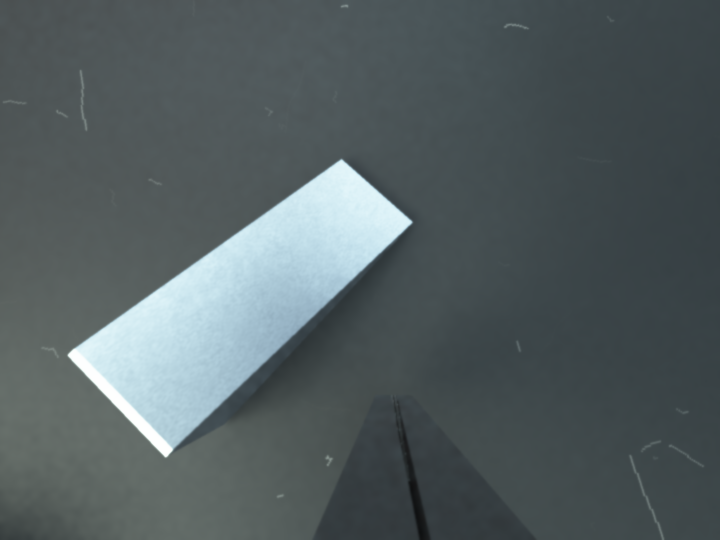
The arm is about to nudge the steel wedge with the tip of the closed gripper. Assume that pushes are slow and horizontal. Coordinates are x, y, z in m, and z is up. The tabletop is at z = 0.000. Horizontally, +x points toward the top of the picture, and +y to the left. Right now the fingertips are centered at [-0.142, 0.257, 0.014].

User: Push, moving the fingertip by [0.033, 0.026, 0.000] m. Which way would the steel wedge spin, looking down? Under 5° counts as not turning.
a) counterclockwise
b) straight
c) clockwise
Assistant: a

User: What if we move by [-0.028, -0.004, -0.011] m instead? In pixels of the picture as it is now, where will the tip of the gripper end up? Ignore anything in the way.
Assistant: [404, 497]

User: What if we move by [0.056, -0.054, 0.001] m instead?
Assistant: [568, 213]

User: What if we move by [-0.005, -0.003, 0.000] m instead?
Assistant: [402, 423]

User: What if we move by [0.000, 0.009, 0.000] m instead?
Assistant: [361, 405]
